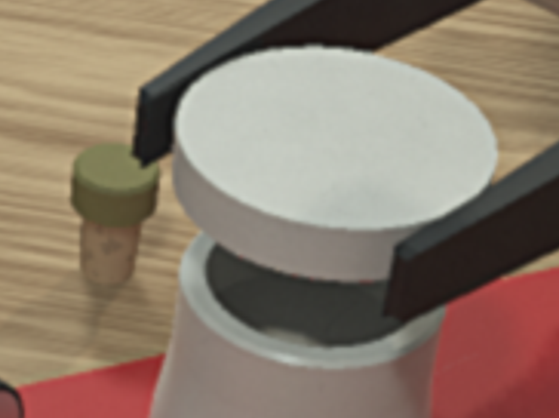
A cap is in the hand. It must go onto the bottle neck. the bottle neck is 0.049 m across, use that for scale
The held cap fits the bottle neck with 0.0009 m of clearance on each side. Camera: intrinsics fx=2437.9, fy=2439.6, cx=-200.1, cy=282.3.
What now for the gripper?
It's lined up and straight, so slide it straight on.
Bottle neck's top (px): x=313, y=278
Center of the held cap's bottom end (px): x=327, y=186
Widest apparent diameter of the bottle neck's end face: 258 px
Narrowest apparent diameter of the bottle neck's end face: 153 px
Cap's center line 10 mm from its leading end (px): x=334, y=140
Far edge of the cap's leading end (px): x=340, y=101
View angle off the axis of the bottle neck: 53 degrees
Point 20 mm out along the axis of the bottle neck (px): x=327, y=191
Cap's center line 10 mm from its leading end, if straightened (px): x=334, y=140
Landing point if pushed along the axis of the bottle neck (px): x=312, y=279
